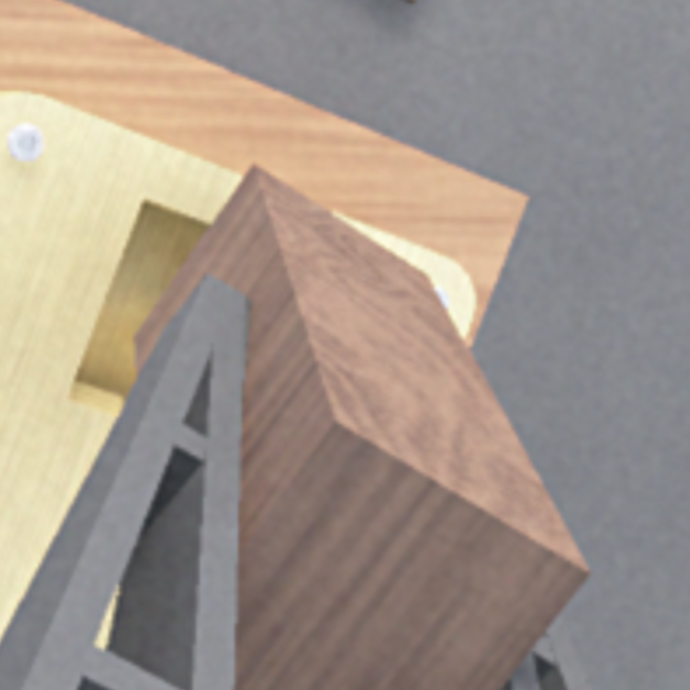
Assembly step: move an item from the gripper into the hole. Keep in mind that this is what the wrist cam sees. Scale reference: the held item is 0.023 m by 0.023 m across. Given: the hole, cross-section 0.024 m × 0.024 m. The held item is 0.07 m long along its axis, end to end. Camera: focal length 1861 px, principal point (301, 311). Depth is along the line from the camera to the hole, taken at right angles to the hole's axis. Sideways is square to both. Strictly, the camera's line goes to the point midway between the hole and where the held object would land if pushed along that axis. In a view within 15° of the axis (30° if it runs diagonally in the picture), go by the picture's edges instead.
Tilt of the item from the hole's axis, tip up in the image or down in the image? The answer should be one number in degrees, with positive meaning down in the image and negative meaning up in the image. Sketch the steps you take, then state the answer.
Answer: Tip at (281, 305)
50 mm back along its center line: (340, 505)
If it were straight, that would be at (443, 372)
The difference has a component of 164.7 px down in the image
At about 12.13 px/mm, that's 164.7 / 12.13 = 13.6 mm
Its rear end leans asin(13.6 / 50) = 16° that way, so its tip points up in the image
Final answer: -16
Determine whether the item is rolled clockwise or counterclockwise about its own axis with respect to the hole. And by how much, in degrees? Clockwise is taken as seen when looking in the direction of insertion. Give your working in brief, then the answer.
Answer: Across its tip, its midline runs from (222, 389) to (342, 219)
Matched to the hole, that would run from (238, 396) to (325, 210)
So it's rolled about 10° clockwise
Final answer: Clockwise, 10 degrees
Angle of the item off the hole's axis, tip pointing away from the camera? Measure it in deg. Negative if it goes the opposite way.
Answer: 3
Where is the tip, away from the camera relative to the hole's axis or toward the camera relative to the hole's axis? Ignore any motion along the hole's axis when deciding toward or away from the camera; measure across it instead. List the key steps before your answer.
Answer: Tip at (281, 305), hole at (202, 334)
Gap along the axis ≈ 11.1 mm
Pushed straight in, it lands at (255, 294)
Its miss has a component of 30.0 px away from the camera
Scale that way ≈ 8.51 px/mm
Offset = 30.0 / 8.51 = 3.5 mm
Final answer: Away
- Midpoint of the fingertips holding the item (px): (333, 391)
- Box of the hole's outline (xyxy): [65, 197, 334, 467]
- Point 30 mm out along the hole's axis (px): (272, 373)
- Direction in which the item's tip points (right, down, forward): [-0.11, -0.33, 0.94]
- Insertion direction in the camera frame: [-0.28, -0.11, 0.95]
